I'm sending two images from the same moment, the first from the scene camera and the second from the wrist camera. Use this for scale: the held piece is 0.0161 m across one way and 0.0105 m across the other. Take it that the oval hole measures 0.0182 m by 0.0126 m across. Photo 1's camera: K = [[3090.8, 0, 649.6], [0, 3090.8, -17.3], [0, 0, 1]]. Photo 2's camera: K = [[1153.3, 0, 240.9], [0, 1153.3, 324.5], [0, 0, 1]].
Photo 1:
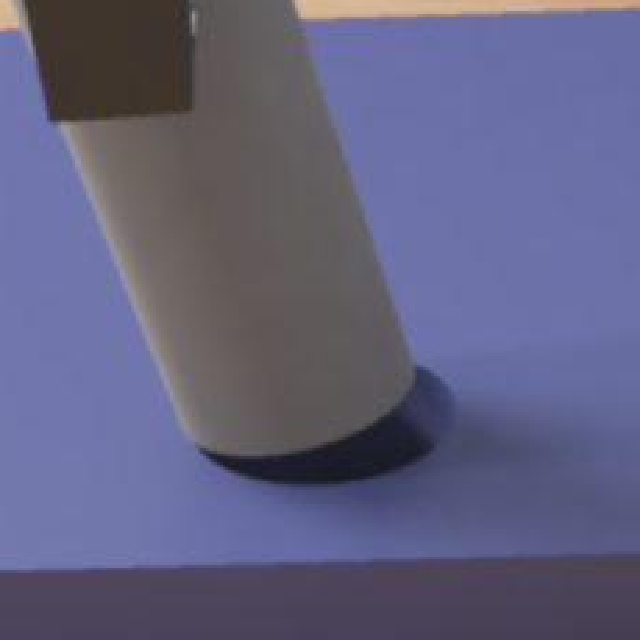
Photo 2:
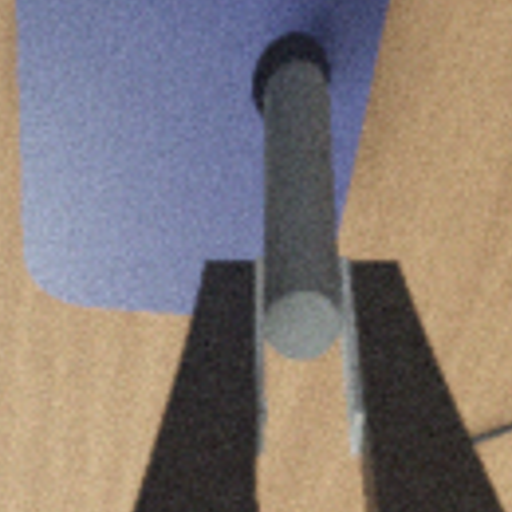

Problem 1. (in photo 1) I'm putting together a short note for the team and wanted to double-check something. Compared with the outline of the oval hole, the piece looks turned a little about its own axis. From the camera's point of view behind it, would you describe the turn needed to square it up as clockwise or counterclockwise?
Clockwise
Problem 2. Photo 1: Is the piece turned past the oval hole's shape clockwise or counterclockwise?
counterclockwise
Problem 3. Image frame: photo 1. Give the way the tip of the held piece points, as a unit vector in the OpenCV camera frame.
[0.18, 0.77, 0.61]
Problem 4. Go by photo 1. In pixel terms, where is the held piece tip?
(299, 398)
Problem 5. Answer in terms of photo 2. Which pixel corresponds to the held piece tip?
(296, 99)
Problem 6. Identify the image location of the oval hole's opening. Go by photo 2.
(290, 82)
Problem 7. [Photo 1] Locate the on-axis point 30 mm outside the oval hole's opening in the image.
(271, 77)
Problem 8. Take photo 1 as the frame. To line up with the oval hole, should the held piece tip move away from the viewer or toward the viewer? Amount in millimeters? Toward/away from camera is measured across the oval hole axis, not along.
away, 0.7 mm
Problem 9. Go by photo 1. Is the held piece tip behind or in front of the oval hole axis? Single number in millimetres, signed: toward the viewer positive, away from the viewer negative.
0.7
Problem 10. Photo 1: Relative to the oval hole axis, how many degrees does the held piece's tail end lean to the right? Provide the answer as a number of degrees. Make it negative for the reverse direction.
-8
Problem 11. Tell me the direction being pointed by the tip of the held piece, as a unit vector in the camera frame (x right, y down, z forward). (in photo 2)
[0.01, -0.79, 0.62]
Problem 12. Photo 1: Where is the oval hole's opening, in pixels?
(323, 416)
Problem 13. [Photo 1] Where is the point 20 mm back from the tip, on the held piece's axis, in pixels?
(219, 180)
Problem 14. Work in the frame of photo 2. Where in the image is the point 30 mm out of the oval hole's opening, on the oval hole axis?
(297, 197)
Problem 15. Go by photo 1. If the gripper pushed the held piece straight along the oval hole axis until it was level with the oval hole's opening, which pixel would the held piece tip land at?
(304, 428)
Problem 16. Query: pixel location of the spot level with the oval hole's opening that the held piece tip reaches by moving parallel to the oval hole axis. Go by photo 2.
(296, 89)
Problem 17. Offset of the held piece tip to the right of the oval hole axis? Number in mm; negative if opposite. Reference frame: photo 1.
-1.4
